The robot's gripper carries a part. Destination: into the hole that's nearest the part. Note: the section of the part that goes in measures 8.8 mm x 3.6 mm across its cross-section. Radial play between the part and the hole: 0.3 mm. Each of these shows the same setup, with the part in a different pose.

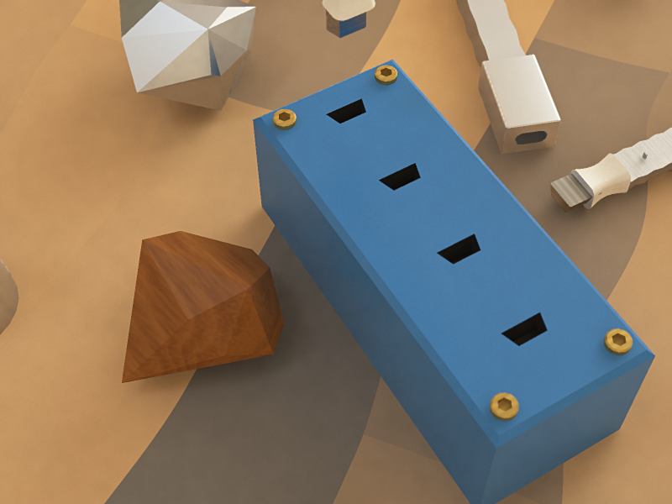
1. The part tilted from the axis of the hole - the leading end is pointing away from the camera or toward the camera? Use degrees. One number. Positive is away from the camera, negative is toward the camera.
0
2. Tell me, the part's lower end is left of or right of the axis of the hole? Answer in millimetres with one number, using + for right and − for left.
-0.1
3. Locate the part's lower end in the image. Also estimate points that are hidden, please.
[348, 28]
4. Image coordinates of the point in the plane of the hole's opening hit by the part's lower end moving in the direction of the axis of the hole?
[348, 111]

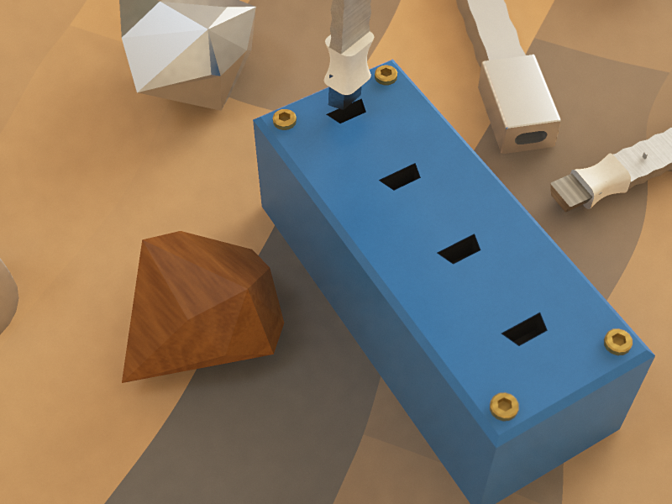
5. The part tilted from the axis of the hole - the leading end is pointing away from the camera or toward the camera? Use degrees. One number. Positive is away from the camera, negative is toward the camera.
-2
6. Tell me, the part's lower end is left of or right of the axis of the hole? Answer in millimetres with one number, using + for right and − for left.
-0.6
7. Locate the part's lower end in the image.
[346, 99]
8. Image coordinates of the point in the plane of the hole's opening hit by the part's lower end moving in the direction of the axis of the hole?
[346, 105]

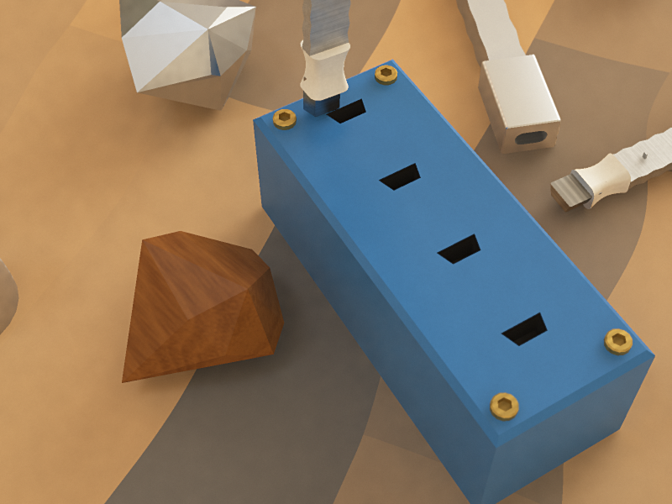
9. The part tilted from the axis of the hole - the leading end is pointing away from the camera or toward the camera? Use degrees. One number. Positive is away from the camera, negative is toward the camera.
-6
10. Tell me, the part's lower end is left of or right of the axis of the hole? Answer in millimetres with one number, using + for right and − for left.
-5.8
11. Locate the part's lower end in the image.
[323, 108]
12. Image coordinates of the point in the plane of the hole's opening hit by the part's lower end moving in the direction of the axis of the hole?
[323, 110]

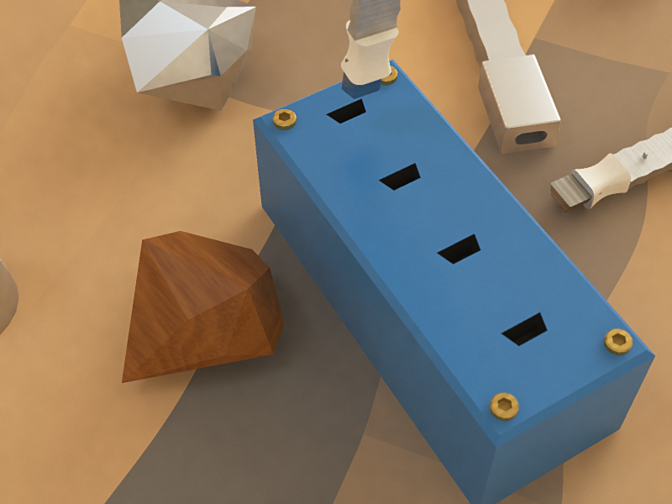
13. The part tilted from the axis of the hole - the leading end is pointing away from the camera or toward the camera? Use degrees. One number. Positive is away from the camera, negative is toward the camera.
+1
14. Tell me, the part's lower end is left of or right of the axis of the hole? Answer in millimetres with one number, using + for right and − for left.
+3.1
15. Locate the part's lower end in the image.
[362, 89]
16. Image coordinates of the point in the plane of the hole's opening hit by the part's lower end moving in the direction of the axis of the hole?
[361, 126]

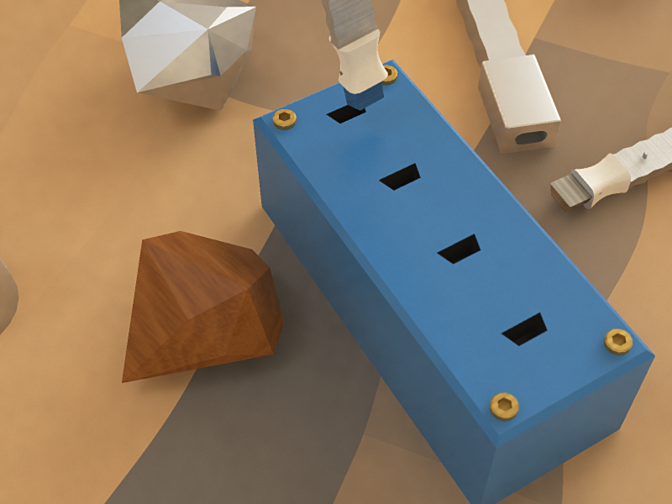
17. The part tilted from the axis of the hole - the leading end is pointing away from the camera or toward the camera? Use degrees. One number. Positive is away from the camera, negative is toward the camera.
-5
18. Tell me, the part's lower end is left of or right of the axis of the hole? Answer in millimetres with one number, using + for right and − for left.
+4.4
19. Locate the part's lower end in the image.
[367, 100]
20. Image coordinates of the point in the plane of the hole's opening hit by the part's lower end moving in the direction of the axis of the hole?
[367, 122]
